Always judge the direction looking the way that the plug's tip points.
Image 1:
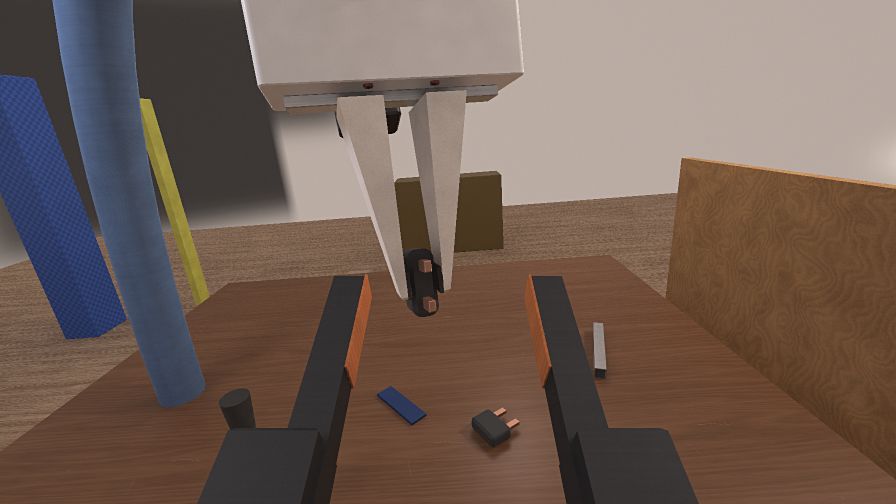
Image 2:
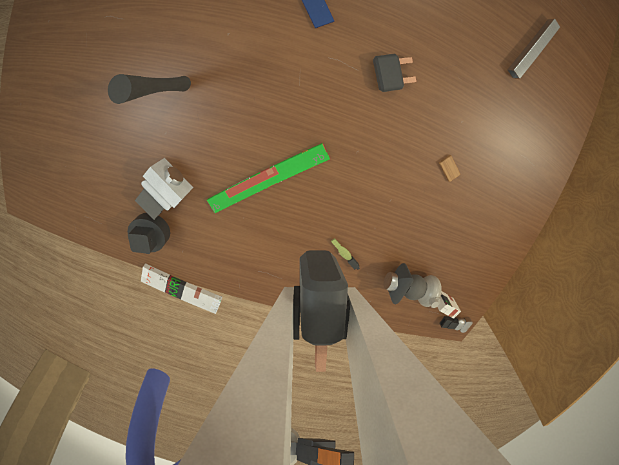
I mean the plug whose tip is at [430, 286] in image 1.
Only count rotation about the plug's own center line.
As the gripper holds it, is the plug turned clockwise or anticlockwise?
anticlockwise
